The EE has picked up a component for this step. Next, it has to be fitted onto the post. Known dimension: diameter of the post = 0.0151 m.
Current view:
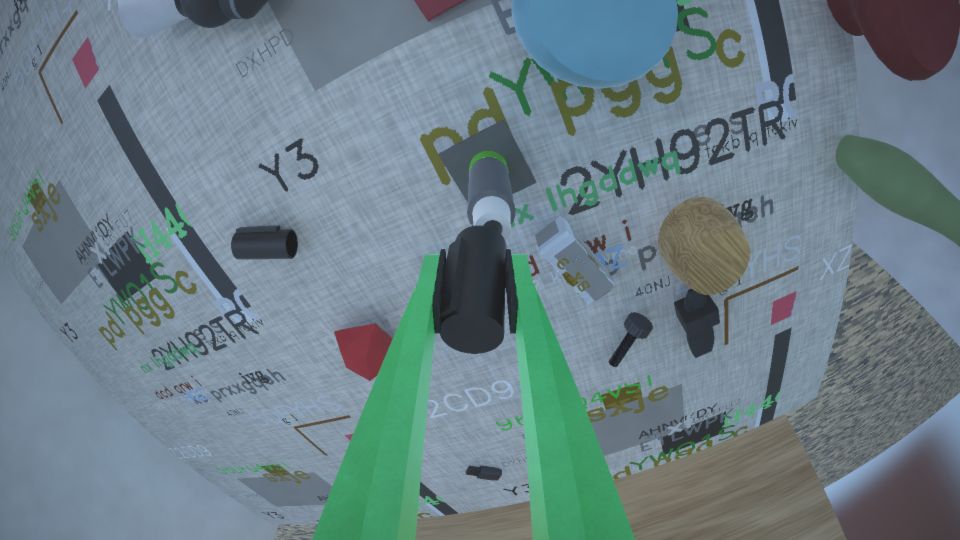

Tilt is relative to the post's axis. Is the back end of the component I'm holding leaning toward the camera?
No.

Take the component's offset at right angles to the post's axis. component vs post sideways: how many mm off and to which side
4.5 mm, left

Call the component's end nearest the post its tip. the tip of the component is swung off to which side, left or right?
right

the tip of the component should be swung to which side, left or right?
left

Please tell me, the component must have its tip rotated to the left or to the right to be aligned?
To the left.
